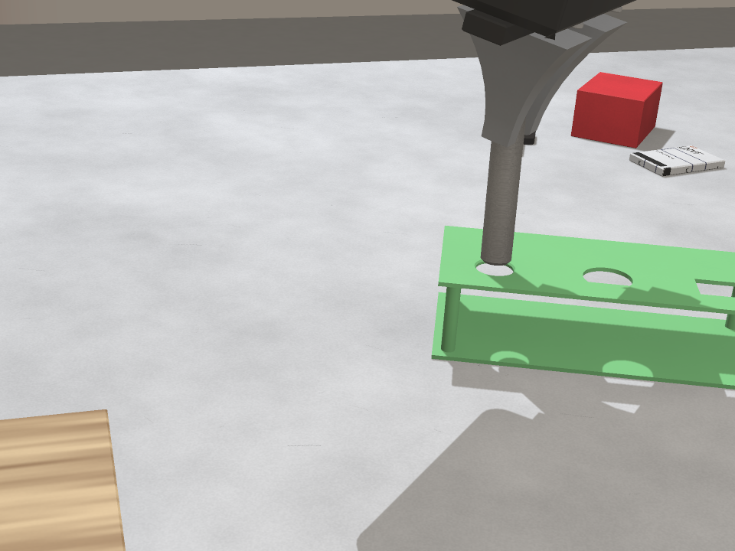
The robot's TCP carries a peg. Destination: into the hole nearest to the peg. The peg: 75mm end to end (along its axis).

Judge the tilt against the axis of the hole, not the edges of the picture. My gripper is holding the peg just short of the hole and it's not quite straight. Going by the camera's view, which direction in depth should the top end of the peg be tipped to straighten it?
Toward the camera

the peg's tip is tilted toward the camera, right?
yes
